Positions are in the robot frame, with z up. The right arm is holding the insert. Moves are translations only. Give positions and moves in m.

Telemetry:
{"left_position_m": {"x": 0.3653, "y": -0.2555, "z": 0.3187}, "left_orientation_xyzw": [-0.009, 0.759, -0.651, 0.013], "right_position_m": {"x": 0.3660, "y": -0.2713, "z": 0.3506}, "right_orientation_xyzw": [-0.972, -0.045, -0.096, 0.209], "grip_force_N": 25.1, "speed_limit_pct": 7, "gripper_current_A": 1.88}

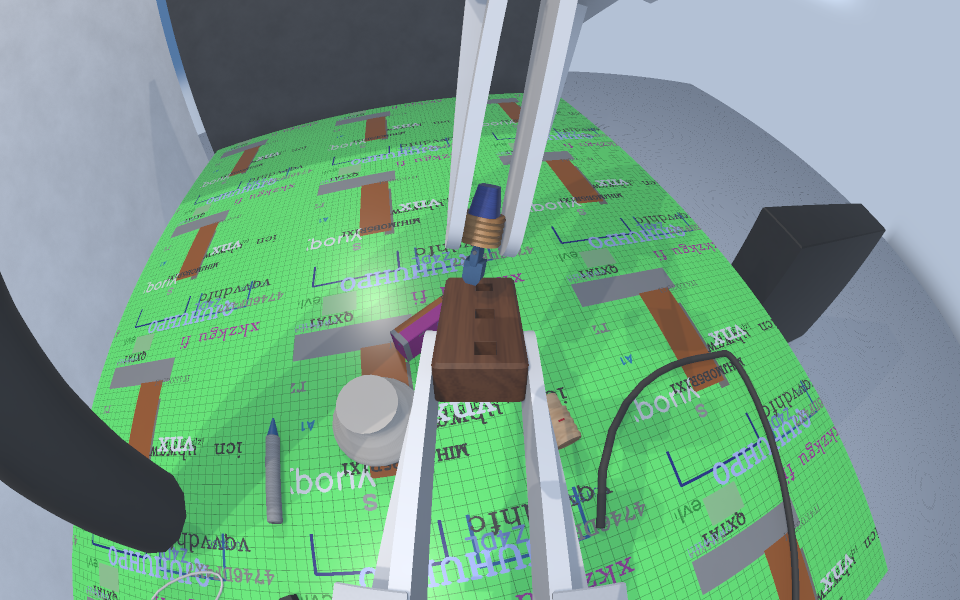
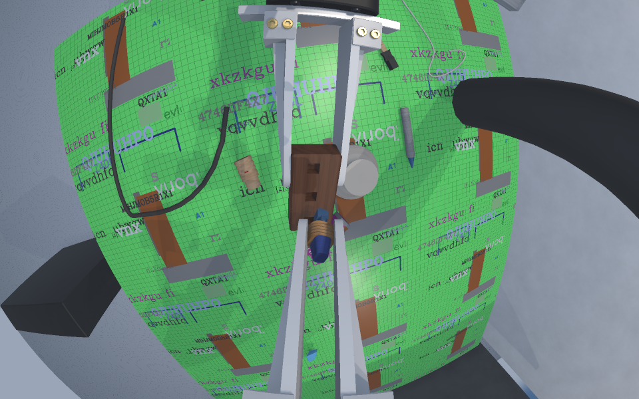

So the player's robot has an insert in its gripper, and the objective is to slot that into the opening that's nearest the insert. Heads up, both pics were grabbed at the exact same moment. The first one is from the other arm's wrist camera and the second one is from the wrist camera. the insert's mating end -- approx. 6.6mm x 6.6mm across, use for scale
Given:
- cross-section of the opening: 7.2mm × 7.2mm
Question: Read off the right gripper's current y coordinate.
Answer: -0.2713 m
